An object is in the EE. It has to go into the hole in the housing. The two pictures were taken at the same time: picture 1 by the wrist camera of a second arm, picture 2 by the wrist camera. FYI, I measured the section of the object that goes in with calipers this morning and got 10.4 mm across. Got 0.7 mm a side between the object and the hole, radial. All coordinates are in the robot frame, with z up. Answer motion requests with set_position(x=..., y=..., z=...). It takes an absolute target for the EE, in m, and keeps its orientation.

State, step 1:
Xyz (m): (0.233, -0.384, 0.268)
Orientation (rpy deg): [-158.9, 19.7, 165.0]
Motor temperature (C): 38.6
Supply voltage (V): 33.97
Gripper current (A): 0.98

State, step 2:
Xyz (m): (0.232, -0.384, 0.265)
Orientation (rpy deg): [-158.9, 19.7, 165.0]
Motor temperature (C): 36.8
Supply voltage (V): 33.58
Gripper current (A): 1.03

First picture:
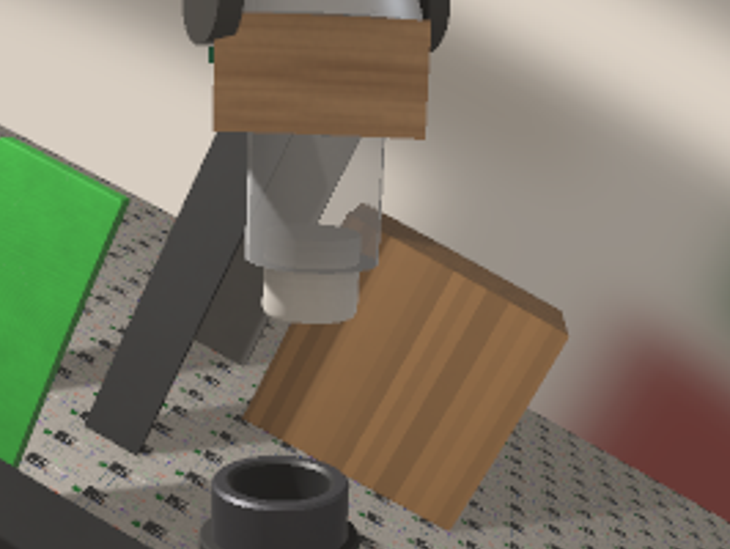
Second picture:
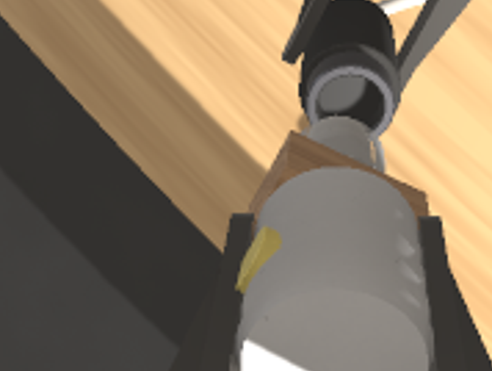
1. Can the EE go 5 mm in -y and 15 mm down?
set_position(x=0.232, y=-0.389, z=0.250)

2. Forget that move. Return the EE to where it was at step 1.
set_position(x=0.233, y=-0.384, z=0.268)
